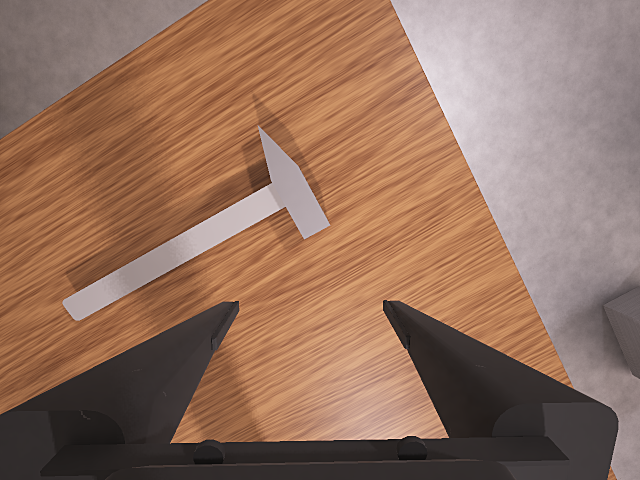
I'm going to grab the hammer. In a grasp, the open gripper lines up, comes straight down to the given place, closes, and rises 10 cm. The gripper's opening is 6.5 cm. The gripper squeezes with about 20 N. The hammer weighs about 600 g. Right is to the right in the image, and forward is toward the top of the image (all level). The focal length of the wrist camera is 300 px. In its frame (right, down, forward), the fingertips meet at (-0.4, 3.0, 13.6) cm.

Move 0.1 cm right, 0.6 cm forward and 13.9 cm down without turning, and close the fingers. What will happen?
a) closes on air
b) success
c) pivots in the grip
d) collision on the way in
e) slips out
a
